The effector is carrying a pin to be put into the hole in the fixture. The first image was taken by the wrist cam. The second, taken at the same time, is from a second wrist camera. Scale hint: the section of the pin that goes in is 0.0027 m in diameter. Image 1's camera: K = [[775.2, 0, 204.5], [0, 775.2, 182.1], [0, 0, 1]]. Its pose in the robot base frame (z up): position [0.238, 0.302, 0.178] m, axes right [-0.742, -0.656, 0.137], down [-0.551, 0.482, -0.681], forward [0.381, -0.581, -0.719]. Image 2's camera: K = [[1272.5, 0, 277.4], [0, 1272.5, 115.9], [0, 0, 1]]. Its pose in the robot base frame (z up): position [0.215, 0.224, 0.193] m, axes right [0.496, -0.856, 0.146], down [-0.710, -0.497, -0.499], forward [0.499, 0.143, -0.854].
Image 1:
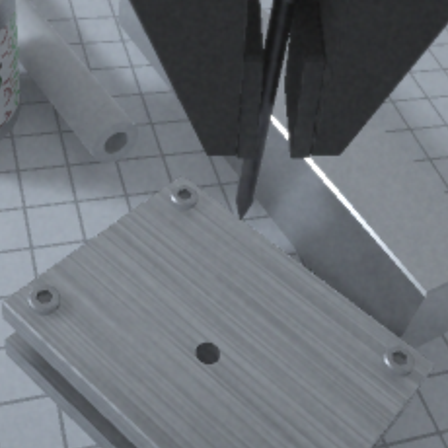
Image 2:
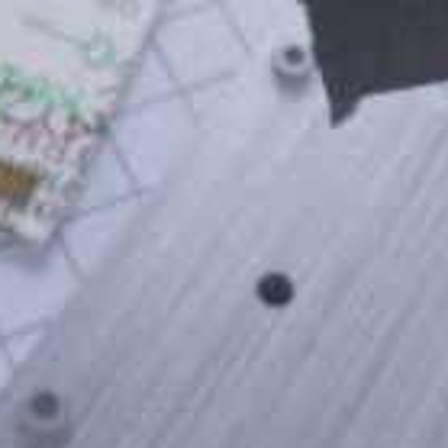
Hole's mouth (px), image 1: (208, 353)
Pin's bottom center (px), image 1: (240, 219)
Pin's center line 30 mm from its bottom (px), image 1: (275, 44)
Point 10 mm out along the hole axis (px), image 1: (216, 322)
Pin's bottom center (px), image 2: (332, 128)
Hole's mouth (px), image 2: (275, 289)
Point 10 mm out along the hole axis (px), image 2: (288, 255)
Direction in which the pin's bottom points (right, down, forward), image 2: [-0.21, 0.53, 0.83]
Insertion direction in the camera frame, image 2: [-0.15, 0.50, 0.85]
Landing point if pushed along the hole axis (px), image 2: (273, 286)
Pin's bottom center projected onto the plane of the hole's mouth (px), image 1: (205, 354)
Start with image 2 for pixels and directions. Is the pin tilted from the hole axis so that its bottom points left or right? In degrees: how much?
Unclear from this view: probably between 21 deg left and 7 deg right. I'd look again from closer, or from another side.
